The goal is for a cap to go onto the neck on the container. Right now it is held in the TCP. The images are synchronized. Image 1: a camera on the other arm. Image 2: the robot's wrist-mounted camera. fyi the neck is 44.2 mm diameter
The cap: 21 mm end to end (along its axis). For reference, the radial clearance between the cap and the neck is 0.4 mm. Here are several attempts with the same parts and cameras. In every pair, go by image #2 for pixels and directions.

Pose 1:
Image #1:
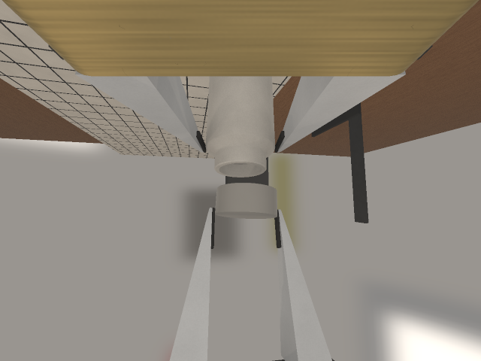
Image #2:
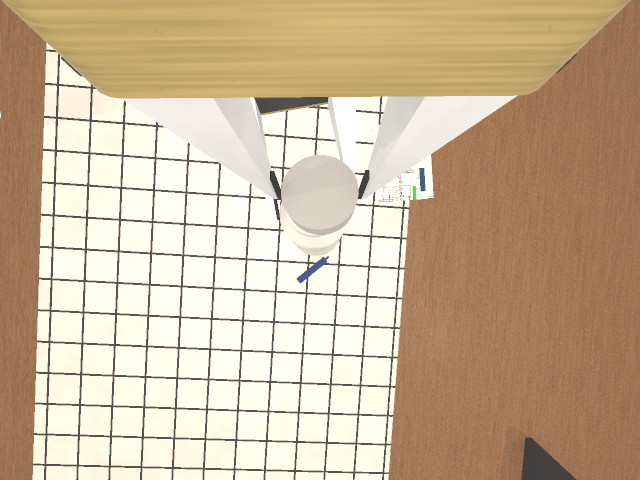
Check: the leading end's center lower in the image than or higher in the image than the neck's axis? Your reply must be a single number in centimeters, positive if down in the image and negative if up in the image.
0.00
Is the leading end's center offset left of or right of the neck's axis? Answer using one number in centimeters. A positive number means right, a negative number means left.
0.55
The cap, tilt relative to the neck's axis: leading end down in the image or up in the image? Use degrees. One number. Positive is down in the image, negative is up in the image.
0.8

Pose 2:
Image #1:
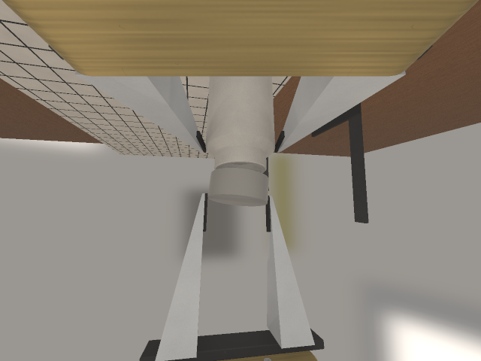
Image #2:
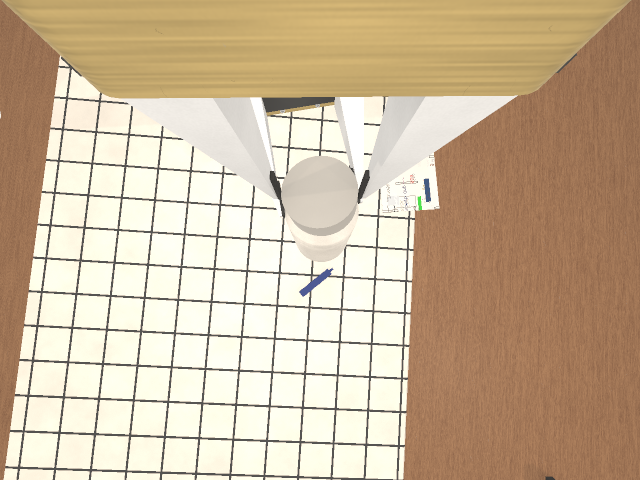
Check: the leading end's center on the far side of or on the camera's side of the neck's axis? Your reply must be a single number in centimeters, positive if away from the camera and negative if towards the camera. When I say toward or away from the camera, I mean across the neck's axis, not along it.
-0.34
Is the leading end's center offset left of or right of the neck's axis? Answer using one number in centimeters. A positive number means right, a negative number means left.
0.02
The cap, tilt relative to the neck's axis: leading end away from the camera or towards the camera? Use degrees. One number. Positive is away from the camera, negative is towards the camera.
0.1

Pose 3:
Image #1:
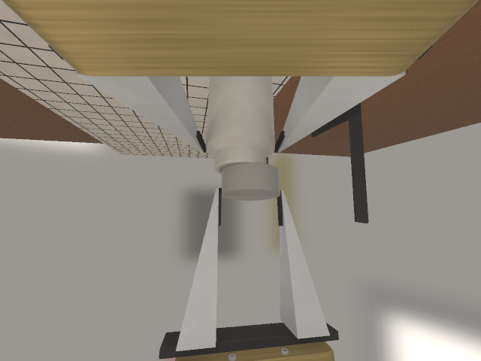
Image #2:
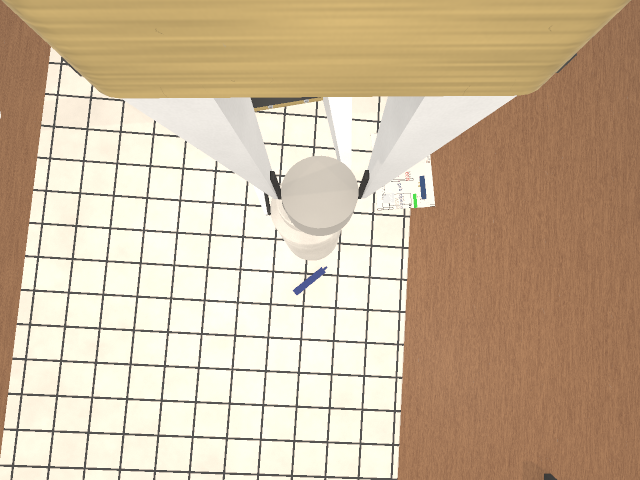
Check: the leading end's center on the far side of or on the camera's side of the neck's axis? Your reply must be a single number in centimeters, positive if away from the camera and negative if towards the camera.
-0.39
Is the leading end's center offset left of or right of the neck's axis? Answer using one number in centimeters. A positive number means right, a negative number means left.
0.91
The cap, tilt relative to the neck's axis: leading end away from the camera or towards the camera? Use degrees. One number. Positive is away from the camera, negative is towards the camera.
-0.3

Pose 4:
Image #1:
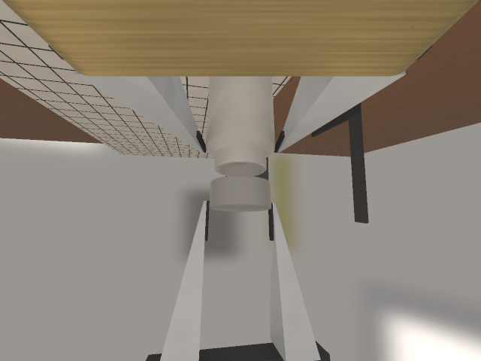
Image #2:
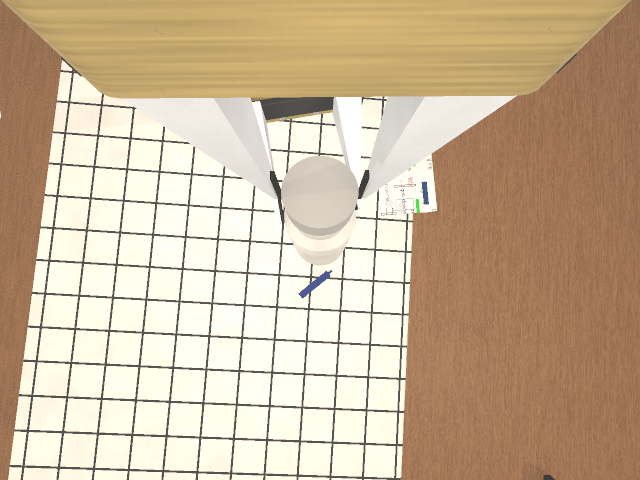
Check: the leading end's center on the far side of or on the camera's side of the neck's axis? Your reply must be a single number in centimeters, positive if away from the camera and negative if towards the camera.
0.00
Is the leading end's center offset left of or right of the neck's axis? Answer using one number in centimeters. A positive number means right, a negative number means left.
0.00
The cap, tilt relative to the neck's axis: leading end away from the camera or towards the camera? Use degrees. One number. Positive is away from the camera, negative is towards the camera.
0.0

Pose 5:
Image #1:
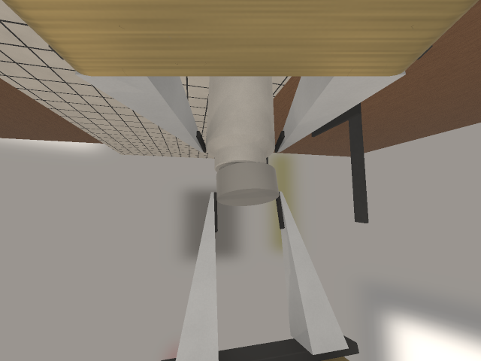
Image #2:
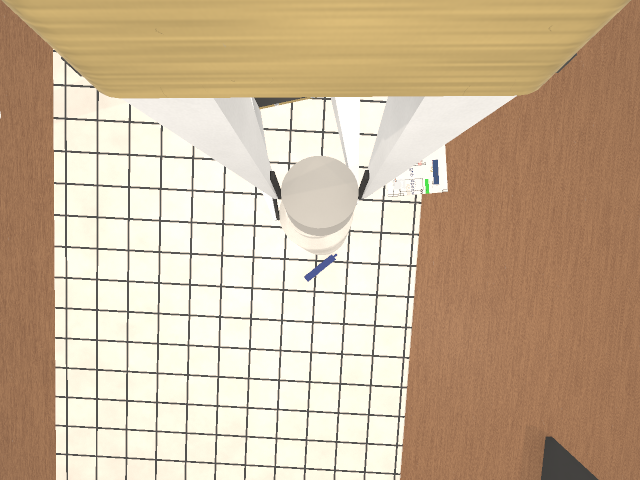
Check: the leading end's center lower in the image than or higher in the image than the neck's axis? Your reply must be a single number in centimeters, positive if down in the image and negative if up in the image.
-0.20
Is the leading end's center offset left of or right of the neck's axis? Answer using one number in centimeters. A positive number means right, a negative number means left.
0.44
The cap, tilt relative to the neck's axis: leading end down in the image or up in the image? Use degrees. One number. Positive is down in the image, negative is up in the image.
6.5

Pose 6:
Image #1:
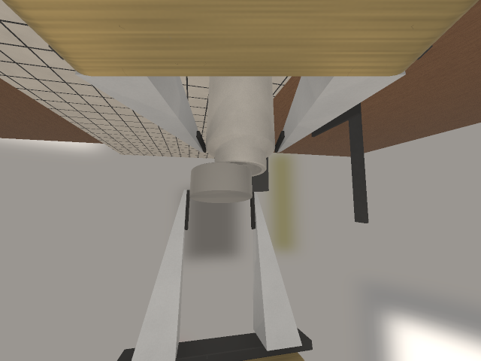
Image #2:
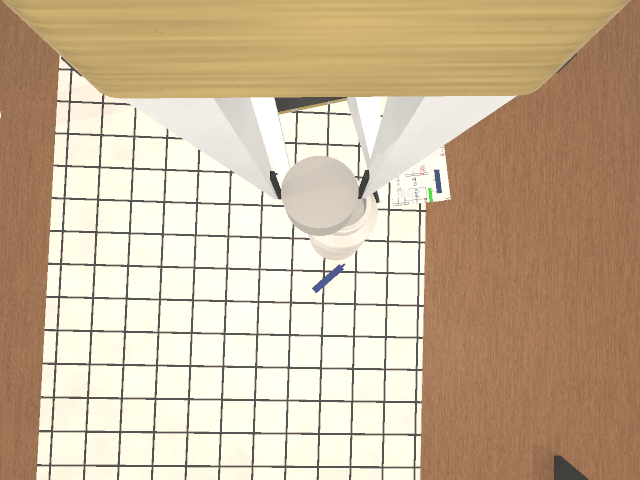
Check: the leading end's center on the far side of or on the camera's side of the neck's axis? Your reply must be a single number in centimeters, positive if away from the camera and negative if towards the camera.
-0.19
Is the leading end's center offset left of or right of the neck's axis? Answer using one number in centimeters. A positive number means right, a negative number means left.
-1.57
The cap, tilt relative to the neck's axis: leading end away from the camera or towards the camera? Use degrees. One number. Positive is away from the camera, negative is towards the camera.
-2.0
